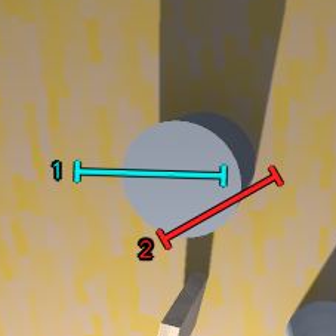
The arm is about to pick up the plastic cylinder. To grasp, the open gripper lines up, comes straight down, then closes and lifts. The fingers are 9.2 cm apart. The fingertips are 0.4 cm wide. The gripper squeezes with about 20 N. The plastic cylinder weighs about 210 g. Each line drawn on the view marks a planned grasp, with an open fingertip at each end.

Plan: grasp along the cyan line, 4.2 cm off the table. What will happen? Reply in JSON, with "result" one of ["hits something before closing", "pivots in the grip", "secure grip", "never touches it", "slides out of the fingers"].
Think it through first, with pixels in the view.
Open fingertips: (77, 171) and (223, 175)
Way in: a finger hits the plastic cylinder at (216, 179).
Answer: {"result": "hits something before closing"}
